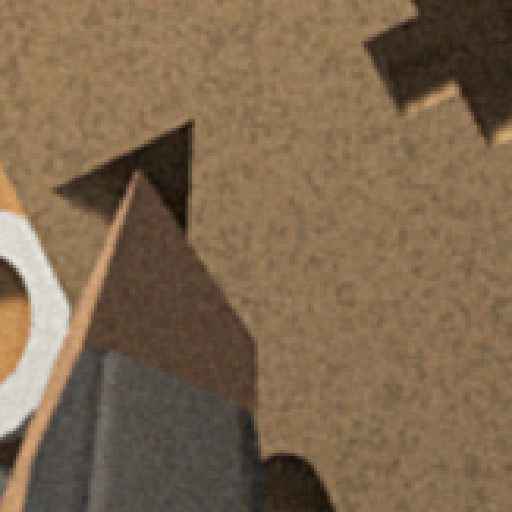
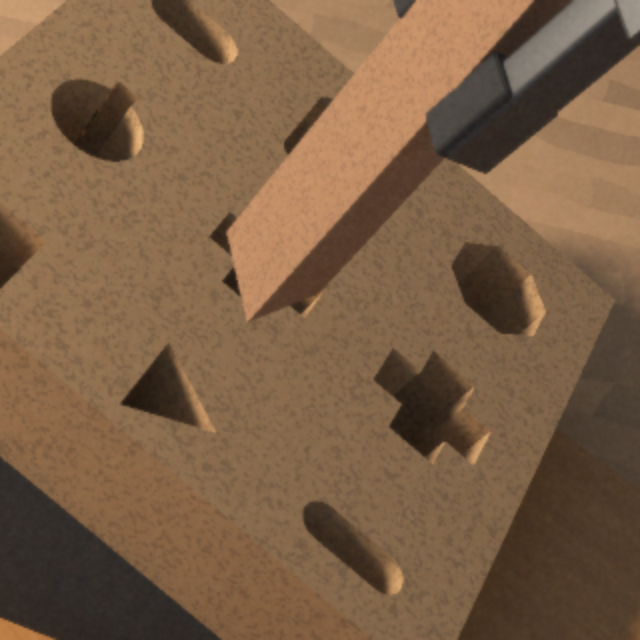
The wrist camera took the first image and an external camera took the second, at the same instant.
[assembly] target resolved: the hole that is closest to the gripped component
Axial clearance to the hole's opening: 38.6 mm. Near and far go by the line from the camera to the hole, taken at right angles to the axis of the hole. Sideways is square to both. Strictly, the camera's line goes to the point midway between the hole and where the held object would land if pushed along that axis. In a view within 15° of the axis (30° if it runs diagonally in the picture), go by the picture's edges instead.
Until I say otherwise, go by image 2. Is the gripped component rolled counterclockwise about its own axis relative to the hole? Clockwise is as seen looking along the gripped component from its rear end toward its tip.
Yes
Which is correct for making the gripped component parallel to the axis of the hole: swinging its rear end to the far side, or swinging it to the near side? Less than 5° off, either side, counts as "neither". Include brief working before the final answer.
Tip at (262, 284)
50 mm back along its center line: (394, 134)
If it were straight, that would be at (392, 142)
The difference has a component of 7.4 px to the far side
At about 2.93 px/mm, that's 7.4 / 2.93 = 2.5 mm
Its rear end leans asin(2.5 / 50) = 3° that way, so its tip points to the near side
Answer: neither
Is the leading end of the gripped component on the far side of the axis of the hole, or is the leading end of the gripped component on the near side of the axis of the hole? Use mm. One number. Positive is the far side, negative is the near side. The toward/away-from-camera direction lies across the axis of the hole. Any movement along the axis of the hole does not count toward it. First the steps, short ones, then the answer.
Image 2: tip at (262, 284), hole at (168, 392)
Image 1: tip at (150, 286), hole at (143, 197)
Let g be the gap along the axis, d the offset away from image 2's camera, and s the offset to the right in image 2
s ≈ -0.9 mm
In image 2 it looks 31.9 mm out along the axis: 0.69 g + 0.73 d = 31.9
In image 1 it looks 9.1 mm out along the axis: 0.37 g - 0.64 d + 0.67 s = 9.1
Solving: g = 38.6 mm, d = 7.2 mm
Answer: 7.2
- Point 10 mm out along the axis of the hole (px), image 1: (134, 223)
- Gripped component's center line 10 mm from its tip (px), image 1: (142, 321)
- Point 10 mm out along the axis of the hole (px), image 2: (188, 371)
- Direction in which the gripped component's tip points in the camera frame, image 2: [-0.46, 0.50, 0.73]
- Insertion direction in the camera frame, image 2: [-0.45, 0.46, 0.76]
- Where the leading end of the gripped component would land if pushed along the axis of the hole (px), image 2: (180, 373)
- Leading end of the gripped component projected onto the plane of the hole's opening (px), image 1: (183, 174)
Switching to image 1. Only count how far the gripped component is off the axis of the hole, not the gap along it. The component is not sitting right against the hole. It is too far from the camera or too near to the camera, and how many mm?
Too near to the camera, by 5.6 mm.
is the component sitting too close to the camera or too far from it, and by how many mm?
too close to the camera, 5.6 mm
